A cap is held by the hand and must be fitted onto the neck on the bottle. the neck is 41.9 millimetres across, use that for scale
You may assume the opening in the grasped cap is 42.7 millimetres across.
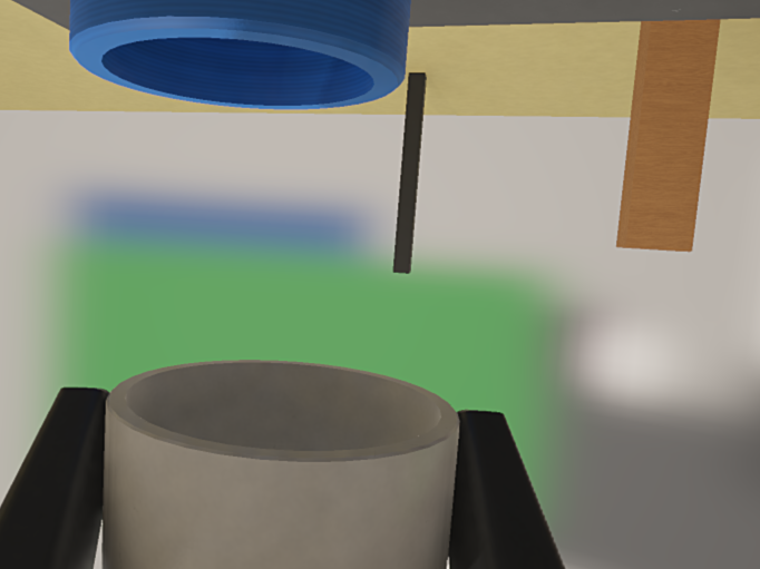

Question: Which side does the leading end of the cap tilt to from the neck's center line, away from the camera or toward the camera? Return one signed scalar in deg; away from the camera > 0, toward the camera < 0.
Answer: 0

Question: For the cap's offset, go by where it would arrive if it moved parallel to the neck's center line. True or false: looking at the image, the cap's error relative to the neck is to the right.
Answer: True

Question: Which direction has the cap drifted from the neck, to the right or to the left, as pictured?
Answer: It has drifted to the right.

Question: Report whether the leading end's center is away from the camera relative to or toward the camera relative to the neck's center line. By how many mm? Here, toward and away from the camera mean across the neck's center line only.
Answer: away, 2.2 mm

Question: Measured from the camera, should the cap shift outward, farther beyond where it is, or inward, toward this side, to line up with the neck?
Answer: Inward
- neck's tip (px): [240, 78]
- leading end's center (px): [283, 396]
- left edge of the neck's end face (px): [82, 66]
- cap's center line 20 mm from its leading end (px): [275, 533]
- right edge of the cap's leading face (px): [451, 404]
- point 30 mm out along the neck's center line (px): [227, 309]
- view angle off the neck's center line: 77°
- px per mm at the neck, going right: 7.8
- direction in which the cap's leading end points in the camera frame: [0.06, -0.99, -0.10]

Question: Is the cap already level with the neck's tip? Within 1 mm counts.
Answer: no
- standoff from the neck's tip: 42.0 mm
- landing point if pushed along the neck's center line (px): [303, 87]
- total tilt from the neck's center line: 1°
